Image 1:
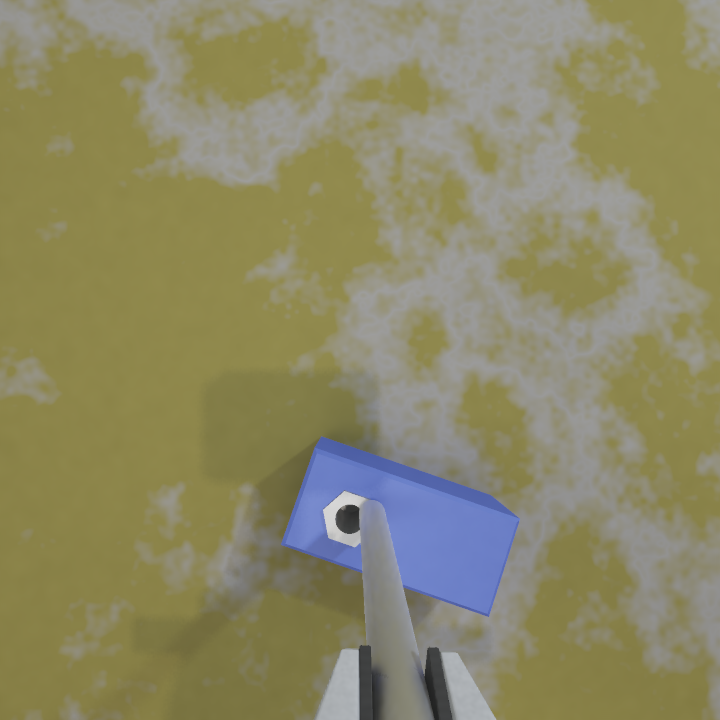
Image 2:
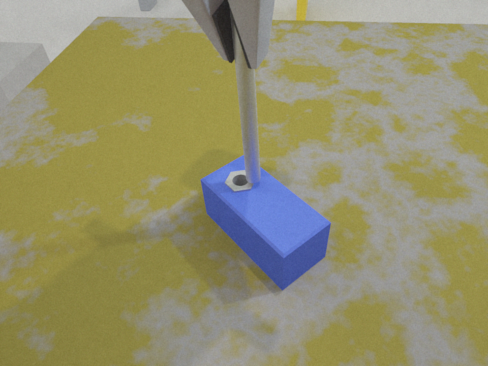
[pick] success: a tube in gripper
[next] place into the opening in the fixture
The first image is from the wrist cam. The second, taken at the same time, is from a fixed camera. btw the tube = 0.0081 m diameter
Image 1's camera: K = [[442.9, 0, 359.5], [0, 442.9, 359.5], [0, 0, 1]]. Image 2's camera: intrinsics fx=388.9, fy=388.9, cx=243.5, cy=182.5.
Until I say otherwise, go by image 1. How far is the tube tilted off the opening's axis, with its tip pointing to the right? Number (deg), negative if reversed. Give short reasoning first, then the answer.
Tip at (372, 513)
50 mm back along its center line: (384, 597)
If it were straight, that would be at (383, 587)
The difference has a component of 0.7 px to the right
At about 5.09 px/mm, that's 0.7 / 5.09 = 0.1 mm
Its back end leans asin(0.1 / 50) = 0° that way
=> 0
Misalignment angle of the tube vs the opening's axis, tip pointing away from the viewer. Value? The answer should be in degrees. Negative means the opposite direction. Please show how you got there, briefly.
Tip at (372, 513)
50 mm back along its center line: (384, 597)
If it were straight, that would be at (383, 587)
The difference has a component of 10.4 px away from the viewer
At about 5.22 px/mm, that's 10.4 / 5.22 = 2.0 mm
Its back end leans asin(2.0 / 50) = 2° that way, so its tip points toward the viewer
=> -2
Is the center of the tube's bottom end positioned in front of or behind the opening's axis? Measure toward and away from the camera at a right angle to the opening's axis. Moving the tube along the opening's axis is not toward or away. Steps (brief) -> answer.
Image 1: tip at (372, 513), opening at (349, 519)
Image 2: tip at (253, 177), opening at (240, 180)
Let g be the gap along the axis, d the offset away from image 1's camera, and s the offset to the right in image 1
s ≈ 7.1 mm
In image 1 it looks -1.9 mm out along the axis: 0.29 g + 0.95 d - 0.08 s = -1.9
In image 2 it looks 0.7 mm out along the axis: 0.71 g - 0.6 d - 0.38 s = 0.7
Solving: g = 2.9 mm, d = -2.3 mm
=> in front
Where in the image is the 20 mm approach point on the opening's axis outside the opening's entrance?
(349, 541)
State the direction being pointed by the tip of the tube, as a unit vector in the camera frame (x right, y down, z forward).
[-0.02, 0.01, 1.00]
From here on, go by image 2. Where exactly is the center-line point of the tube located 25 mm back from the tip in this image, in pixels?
(250, 144)
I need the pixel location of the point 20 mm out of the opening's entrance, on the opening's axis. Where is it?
(238, 153)
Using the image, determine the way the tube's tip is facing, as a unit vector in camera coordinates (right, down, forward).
[0.07, 0.67, 0.74]
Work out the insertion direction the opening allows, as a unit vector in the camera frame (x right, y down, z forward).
[0.05, 0.70, 0.71]
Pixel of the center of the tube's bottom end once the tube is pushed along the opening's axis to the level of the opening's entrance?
(253, 181)
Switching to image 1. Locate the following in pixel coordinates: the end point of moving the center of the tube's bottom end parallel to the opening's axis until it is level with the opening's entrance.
(371, 510)
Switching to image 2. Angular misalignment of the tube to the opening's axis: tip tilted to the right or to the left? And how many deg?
1° right
